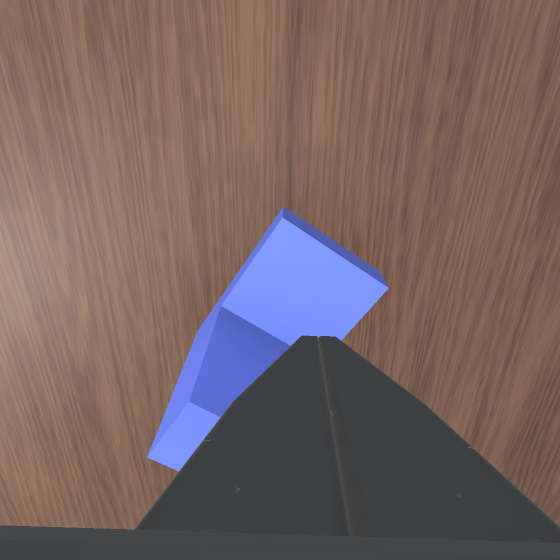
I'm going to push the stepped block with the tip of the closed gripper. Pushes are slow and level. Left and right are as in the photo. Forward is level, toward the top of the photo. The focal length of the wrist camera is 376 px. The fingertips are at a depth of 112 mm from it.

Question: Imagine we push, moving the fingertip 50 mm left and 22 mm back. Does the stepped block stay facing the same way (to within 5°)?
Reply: No

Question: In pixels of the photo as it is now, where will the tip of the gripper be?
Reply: [162, 399]

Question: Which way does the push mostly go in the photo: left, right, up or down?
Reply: left
